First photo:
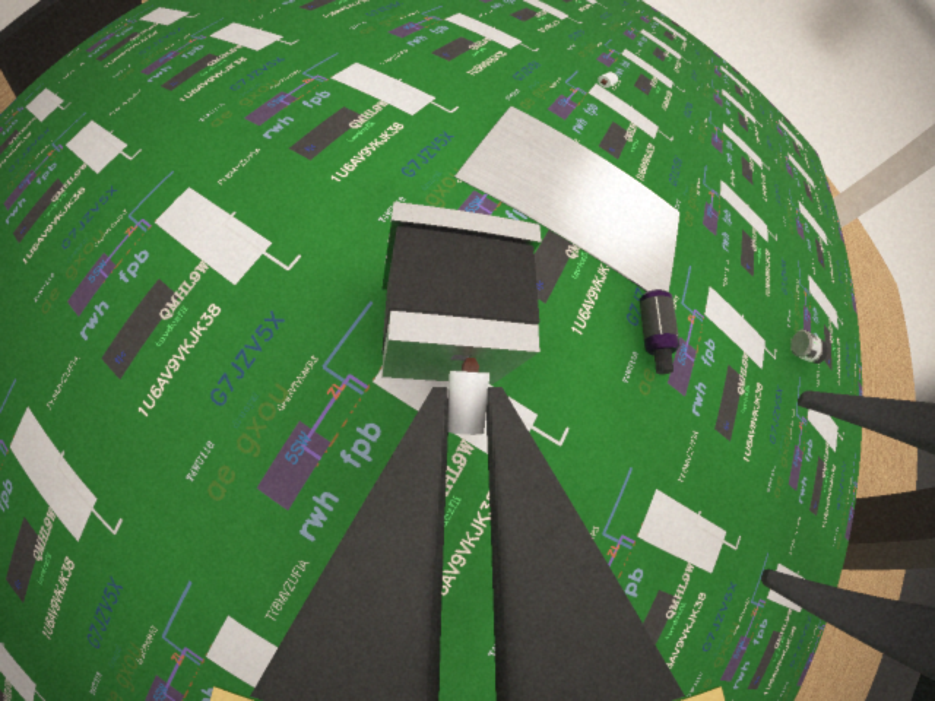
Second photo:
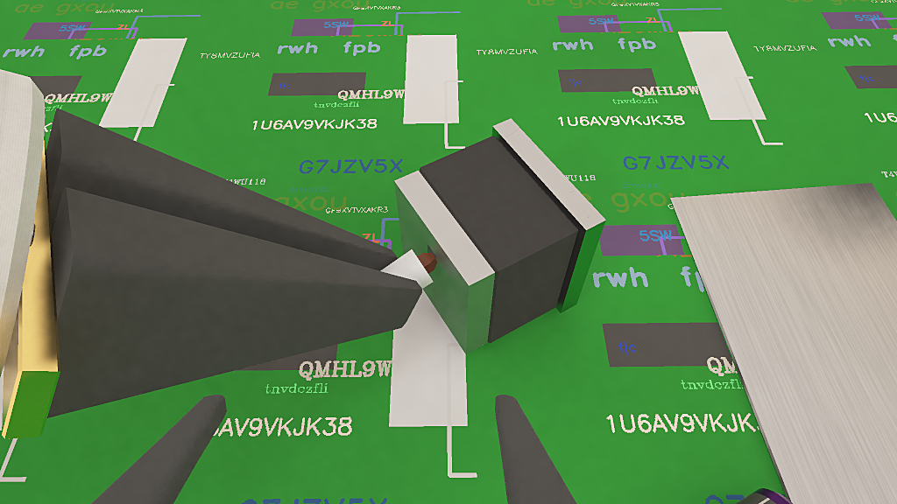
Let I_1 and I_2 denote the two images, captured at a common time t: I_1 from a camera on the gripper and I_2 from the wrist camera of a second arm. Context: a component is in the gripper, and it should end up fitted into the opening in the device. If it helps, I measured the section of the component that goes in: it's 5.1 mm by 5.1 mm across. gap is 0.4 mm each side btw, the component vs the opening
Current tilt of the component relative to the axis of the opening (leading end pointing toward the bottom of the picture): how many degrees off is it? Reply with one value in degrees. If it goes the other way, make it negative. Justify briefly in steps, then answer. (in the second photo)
Leading end at (434, 257)
10 mm back along its center line: (410, 273)
If it were straight, that would be at (408, 269)
The difference has a component of 3.9 px toward the bottom of the picture
At about 2.93 px/mm, that's 3.9 / 2.93 = 1.3 mm
Its rear end leans asin(1.3 / 10) = 7° that way, so its leading end points toward the top of the picture
Answer: -7

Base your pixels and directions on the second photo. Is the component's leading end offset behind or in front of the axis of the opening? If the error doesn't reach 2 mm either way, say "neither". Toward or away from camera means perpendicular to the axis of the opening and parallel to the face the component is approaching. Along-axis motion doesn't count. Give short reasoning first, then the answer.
The second photo: leading end at (434, 257), opening at (431, 254)
The first photo: leading end at (470, 357), opening at (460, 357)
Let g be the gap along the axis, d the offset away from the second photo's camera, and s the offset downward in the second photo
s ≈ 1.4 mm
In the second photo it looks -0.5 mm out along the axis: 0.97 g + 0.26 d = -0.5
In the first photo it looks 3.6 mm across the axis (right is positive): -0.7 d + 0.71 s = 3.6
Solving: g = 0.5 mm, d = -3.7 mm
Answer: in front

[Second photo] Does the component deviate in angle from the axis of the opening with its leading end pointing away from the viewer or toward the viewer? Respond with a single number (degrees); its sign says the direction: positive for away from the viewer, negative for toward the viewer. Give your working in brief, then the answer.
If it were straight, the component would be seen about 75° from end-on
It's seen about 88° from end-on
Its rear end leans 88 - 75 = 13° away from the viewer, so its leading end points toward the viewer
Answer: -13

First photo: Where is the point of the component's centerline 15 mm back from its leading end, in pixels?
(467, 400)

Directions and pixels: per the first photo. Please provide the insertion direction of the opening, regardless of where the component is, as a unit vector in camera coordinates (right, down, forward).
[0.00, -0.95, 0.30]

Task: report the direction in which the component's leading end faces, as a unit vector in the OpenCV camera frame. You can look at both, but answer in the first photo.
[0.07, -1.00, 0.05]

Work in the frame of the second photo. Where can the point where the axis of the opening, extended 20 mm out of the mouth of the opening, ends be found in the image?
(380, 279)

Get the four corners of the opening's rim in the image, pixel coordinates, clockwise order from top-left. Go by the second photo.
(427, 243), (435, 255), (435, 265), (427, 253)

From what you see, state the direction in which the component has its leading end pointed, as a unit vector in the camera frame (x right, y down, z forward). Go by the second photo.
[0.83, -0.55, 0.05]

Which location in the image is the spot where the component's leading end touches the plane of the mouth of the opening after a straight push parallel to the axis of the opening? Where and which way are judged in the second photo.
(435, 256)

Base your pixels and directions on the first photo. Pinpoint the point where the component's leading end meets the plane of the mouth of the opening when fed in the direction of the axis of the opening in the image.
(470, 356)

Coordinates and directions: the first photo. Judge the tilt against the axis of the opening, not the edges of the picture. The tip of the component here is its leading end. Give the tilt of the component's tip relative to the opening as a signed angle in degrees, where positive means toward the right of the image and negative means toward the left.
+4°

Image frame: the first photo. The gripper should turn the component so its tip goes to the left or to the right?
So the tip goes to the left.

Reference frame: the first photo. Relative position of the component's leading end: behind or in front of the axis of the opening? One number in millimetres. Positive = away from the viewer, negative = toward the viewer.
-1.6
